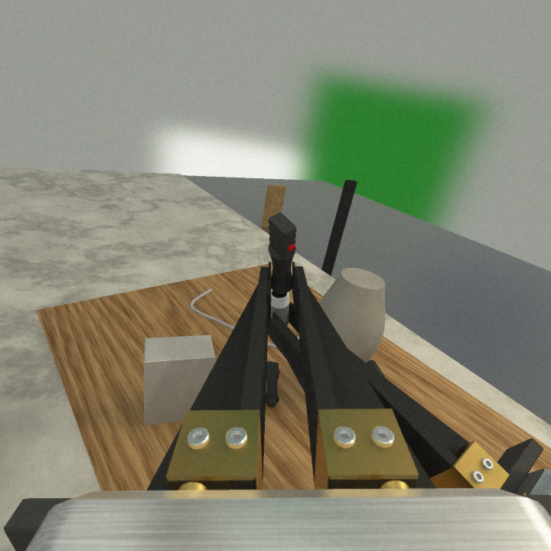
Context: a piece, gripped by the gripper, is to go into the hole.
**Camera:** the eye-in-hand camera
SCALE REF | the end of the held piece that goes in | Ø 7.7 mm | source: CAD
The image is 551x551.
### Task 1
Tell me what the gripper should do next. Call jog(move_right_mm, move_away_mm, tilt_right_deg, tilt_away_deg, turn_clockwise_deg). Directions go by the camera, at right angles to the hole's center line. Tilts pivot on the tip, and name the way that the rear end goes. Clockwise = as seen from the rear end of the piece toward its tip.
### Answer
jog(-1.3, 1.2, 0, 17, 0)
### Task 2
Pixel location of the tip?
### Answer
(281, 288)
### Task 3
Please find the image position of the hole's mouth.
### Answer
(279, 292)
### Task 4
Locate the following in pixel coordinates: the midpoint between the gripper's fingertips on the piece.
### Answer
(281, 276)
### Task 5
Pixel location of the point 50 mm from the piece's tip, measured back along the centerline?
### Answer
(282, 225)
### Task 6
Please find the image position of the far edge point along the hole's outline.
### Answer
(279, 288)
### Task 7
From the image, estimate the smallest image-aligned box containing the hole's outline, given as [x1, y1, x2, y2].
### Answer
[272, 288, 286, 297]
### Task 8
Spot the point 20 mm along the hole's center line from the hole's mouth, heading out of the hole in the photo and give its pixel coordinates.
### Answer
(279, 264)
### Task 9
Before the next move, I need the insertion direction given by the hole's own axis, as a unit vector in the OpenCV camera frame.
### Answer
[0.01, 0.79, 0.62]
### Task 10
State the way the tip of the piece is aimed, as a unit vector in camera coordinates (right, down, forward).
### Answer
[0.01, 0.58, 0.82]
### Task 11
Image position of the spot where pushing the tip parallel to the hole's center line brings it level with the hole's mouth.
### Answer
(281, 294)
